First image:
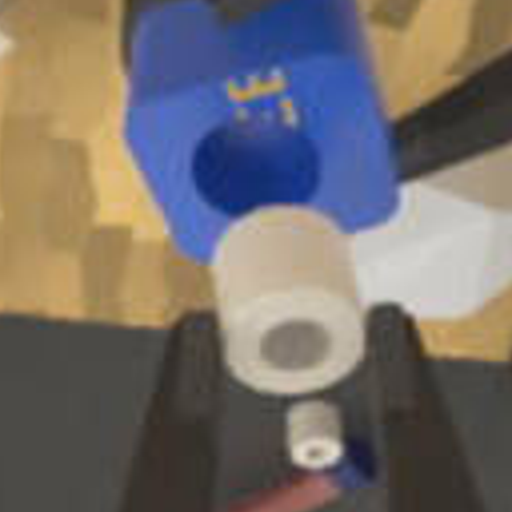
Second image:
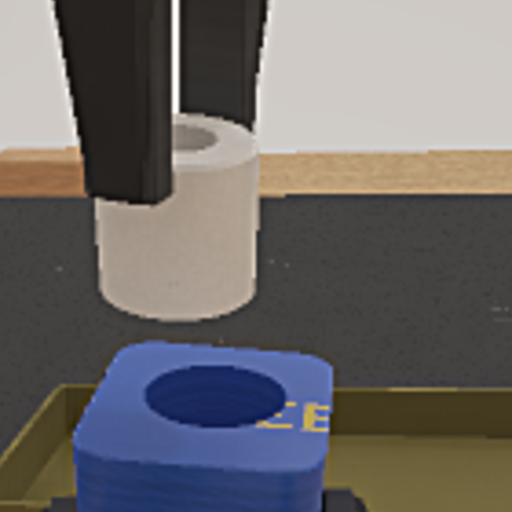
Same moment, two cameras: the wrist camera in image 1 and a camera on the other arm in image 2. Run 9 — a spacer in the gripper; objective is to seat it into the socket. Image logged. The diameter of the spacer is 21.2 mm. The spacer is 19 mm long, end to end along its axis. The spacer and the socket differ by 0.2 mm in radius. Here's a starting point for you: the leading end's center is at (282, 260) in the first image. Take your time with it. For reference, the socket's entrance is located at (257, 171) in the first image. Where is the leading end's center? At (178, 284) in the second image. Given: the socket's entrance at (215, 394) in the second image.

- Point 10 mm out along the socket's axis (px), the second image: (217, 330)
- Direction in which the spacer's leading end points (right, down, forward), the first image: [-0.15, -0.73, 0.67]
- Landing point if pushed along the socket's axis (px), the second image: (179, 398)
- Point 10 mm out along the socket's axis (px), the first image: (257, 210)
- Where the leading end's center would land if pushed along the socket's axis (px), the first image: (280, 192)
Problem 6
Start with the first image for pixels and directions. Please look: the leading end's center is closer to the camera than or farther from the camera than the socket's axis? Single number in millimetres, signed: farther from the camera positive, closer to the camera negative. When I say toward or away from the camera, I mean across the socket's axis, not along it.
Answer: 4.3
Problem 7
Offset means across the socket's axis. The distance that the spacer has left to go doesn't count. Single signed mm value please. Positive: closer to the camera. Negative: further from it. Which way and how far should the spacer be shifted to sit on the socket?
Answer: 4.3
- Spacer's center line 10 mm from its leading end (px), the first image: (289, 303)
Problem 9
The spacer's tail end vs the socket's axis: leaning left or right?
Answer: Right
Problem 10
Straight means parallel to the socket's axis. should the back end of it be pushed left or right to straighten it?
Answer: left
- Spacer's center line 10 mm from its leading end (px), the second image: (176, 212)
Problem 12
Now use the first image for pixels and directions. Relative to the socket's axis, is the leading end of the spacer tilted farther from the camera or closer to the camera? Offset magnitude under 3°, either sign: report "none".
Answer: none
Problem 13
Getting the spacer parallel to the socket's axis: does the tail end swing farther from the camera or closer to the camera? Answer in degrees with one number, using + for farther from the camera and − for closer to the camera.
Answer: 2
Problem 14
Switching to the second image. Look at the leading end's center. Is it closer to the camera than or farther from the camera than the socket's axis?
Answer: Closer
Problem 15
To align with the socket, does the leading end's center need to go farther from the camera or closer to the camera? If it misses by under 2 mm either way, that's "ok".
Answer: ok
